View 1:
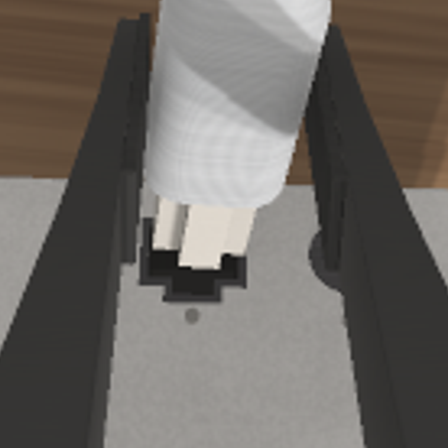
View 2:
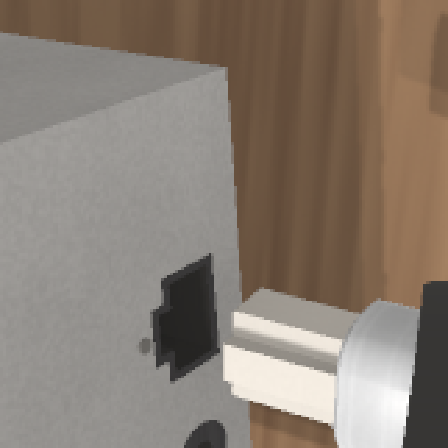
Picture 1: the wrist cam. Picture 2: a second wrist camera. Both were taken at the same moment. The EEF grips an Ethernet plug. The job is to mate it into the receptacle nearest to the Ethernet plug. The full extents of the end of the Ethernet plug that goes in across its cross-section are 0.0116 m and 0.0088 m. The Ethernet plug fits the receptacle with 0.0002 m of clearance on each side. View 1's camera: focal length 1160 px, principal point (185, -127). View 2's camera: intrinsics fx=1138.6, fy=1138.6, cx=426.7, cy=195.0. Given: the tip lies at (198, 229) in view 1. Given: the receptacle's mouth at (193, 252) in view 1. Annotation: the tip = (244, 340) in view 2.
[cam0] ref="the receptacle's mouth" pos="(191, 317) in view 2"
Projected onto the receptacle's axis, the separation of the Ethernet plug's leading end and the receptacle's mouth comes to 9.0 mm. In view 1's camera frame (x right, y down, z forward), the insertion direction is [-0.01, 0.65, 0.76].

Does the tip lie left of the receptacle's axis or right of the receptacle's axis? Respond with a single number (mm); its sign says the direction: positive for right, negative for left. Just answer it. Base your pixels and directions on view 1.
0.5
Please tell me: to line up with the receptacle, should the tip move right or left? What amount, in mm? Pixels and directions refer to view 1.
0.5 mm left
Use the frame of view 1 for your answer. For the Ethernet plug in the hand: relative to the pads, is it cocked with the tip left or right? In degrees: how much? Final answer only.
5° left
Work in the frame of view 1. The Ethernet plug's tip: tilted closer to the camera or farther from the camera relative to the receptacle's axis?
Closer
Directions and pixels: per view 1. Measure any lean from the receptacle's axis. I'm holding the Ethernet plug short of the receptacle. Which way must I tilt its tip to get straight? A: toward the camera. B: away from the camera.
B
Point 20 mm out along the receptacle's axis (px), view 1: (195, 185)
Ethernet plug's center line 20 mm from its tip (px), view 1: (217, 134)
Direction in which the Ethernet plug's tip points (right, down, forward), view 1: [-0.11, 0.75, 0.65]
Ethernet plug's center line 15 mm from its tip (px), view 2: (357, 372)
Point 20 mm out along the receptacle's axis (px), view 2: (322, 356)
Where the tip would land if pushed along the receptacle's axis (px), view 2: (187, 324)
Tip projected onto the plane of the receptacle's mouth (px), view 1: (197, 257)
